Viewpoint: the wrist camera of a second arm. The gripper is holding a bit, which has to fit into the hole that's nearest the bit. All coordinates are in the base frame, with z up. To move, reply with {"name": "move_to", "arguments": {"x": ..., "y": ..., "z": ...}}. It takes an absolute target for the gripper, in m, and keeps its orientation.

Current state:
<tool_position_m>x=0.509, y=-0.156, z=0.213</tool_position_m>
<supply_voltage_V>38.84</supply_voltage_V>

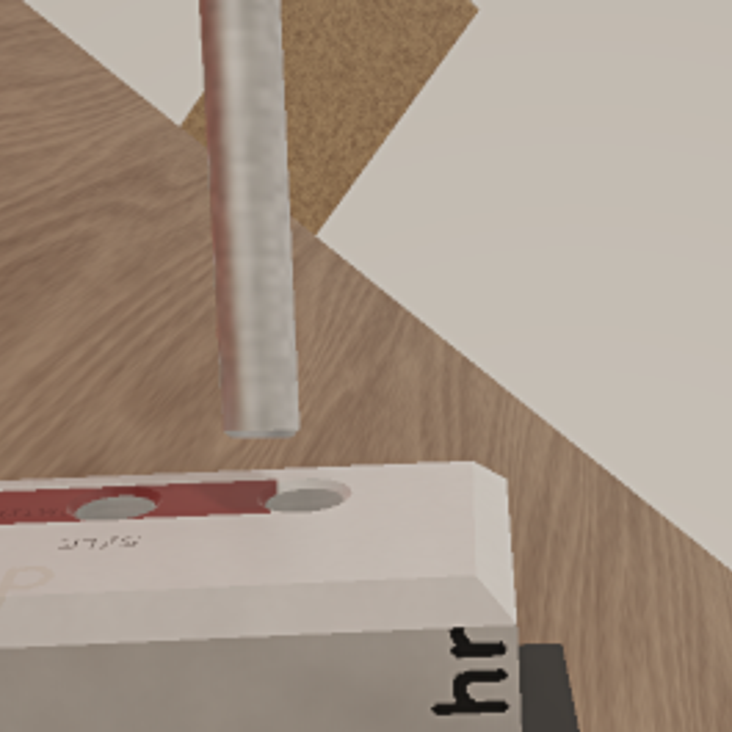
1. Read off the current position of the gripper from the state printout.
x=0.509, y=-0.156, z=0.213

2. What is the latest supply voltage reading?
38.84 V
